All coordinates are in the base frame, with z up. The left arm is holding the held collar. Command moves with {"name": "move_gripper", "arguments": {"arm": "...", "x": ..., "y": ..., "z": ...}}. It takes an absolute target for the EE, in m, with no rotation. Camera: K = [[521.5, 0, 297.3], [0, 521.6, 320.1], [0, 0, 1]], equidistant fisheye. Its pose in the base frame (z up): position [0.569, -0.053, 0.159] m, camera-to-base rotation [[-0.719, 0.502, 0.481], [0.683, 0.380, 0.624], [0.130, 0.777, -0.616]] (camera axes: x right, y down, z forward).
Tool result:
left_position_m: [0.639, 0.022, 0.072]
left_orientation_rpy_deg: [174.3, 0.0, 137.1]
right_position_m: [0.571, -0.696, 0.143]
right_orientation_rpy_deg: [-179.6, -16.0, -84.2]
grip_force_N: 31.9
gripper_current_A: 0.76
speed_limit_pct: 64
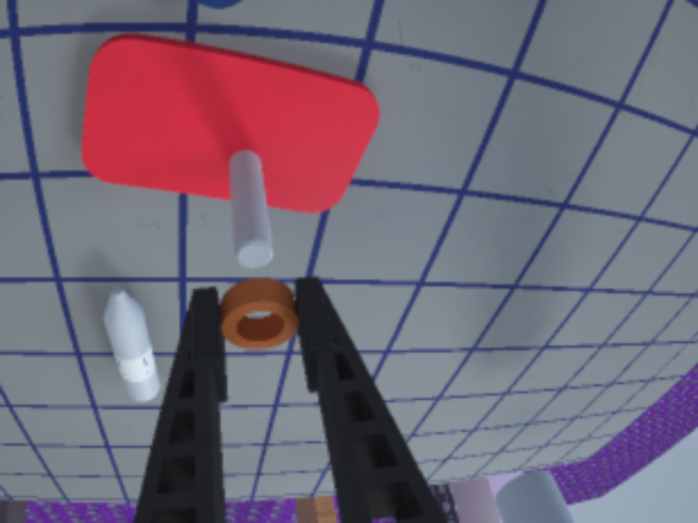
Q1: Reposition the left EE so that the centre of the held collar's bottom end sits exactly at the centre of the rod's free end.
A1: {"name": "move_gripper", "arguments": {"arm": "left", "x": 0.639, "y": 0.023, "z": 0.054}}
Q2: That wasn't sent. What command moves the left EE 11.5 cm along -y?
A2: {"name": "move_gripper", "arguments": {"arm": "left", "x": 0.639, "y": -0.093, "z": 0.072}}
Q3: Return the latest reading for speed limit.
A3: 64%
